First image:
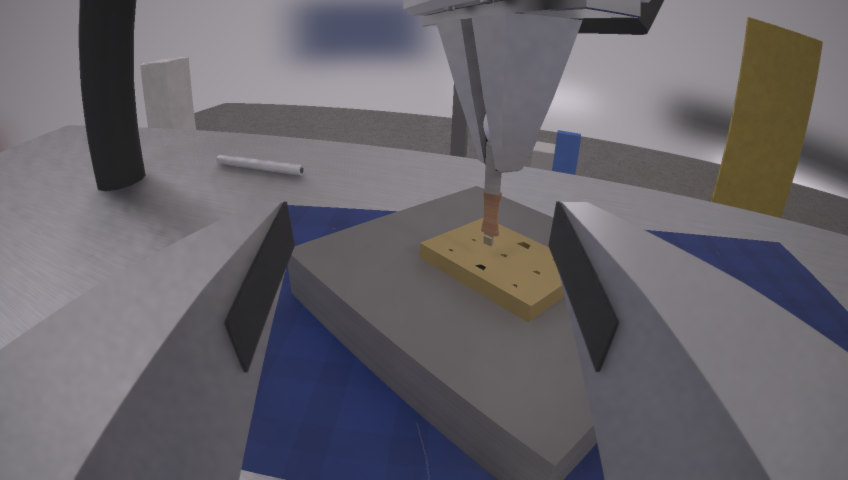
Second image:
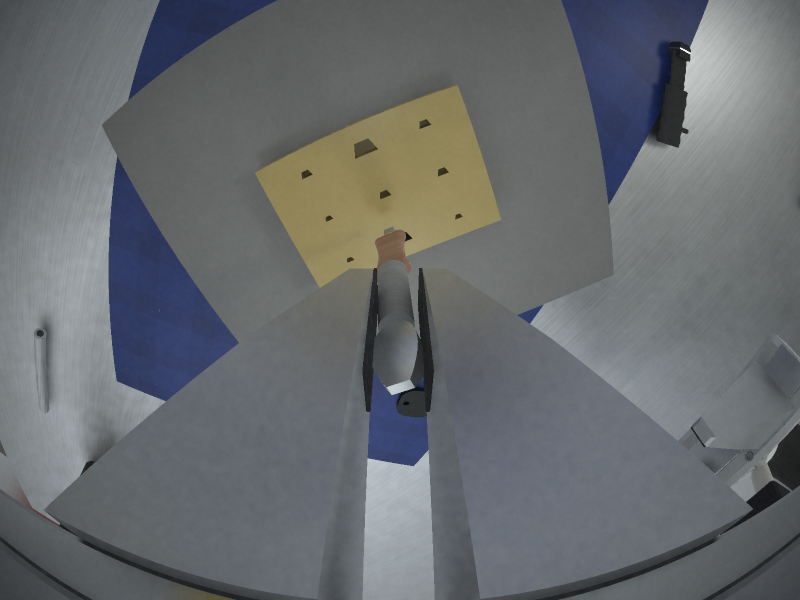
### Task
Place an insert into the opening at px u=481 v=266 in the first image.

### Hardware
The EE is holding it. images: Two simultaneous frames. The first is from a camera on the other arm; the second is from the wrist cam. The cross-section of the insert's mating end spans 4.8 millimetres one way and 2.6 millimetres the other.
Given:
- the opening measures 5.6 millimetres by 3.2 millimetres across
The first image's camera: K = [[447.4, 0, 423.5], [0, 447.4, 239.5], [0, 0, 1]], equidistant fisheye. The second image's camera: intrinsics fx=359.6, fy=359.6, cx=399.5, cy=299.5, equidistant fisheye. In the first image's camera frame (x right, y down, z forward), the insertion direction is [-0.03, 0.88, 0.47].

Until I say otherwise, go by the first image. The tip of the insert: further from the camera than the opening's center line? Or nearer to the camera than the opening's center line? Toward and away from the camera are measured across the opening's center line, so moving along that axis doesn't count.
further
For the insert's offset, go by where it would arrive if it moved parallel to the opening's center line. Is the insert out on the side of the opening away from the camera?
Yes
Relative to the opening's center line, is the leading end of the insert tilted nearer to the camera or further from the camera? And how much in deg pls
nearer, 1 degree
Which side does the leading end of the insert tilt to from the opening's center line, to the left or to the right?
right
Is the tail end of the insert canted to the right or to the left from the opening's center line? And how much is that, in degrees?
left, 2 degrees
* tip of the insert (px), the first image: [489, 244]
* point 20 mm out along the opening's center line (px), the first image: [485, 227]
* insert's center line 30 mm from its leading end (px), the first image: [492, 182]
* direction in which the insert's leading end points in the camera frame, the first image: [0.01, 0.89, 0.45]
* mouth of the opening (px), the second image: [403, 237]
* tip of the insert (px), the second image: [389, 231]
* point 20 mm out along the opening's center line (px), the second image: [410, 263]
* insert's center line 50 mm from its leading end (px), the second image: [397, 333]
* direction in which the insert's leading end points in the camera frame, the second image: [-0.05, -0.55, 0.83]
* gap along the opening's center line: 8 mm
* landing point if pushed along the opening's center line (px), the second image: [388, 222]
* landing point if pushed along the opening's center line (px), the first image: [487, 259]
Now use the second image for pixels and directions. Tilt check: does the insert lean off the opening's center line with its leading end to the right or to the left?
right
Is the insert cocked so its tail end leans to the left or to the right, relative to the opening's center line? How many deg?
left, 2 degrees
